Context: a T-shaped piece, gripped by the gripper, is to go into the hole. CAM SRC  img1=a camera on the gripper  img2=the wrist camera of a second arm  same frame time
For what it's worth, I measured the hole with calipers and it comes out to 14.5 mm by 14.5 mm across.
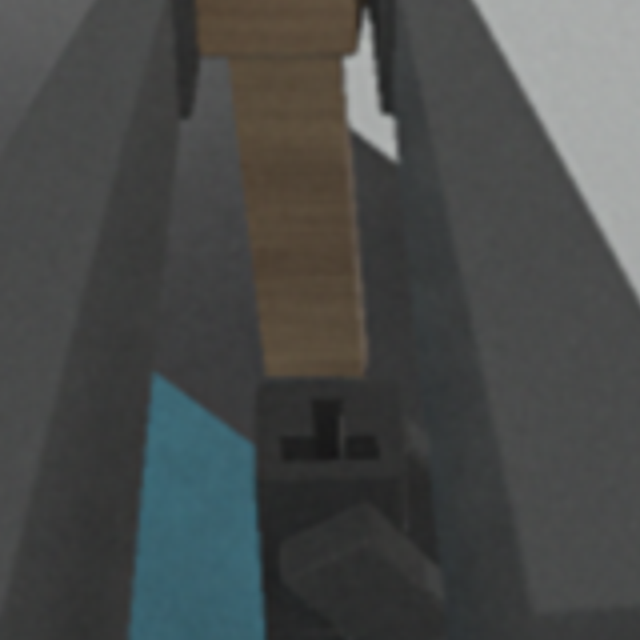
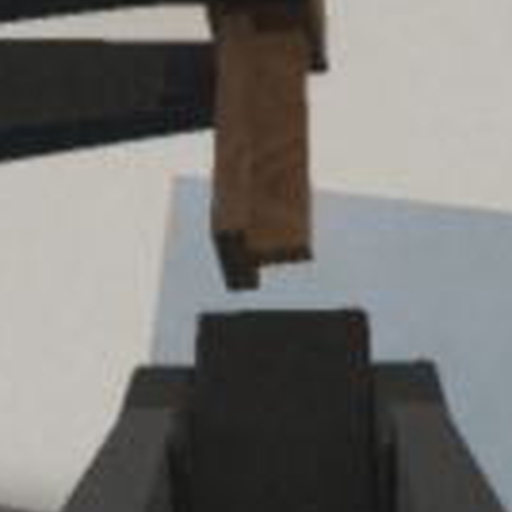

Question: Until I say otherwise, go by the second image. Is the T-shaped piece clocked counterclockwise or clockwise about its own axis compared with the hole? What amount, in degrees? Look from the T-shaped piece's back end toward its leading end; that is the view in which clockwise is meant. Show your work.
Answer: Across its leading end, its midline runs from [218, 264] to [310, 254]
Matched to the hole, that would run from [218, 260] to [311, 258]
So it's rolled about 8° clockwise
Answer: 8° clockwise
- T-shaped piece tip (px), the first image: [320, 347]
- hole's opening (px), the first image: [328, 427]
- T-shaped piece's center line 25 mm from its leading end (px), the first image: [306, 204]
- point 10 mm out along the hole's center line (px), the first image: [327, 379]
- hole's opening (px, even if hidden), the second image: [284, 359]
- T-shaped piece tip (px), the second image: [264, 259]
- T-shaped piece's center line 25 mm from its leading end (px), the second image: [265, 144]
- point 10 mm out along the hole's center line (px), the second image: [283, 301]
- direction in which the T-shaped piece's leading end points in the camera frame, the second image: [0.04, 0.78, -0.62]
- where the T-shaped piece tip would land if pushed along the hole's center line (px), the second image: [264, 363]
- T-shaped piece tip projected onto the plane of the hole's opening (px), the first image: [322, 439]
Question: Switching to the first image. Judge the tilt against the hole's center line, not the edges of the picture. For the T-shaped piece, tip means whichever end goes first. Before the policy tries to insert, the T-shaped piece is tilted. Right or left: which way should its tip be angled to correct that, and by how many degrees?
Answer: Left, 4 degrees
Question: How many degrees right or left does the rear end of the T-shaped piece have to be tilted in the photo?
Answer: 4° right.
